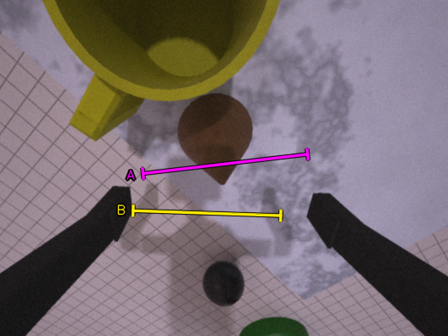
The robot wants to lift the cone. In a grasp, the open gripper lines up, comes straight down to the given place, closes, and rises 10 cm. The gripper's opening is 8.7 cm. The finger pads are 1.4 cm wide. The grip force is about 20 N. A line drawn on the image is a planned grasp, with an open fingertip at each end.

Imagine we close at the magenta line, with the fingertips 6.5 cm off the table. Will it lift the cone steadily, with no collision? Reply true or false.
true
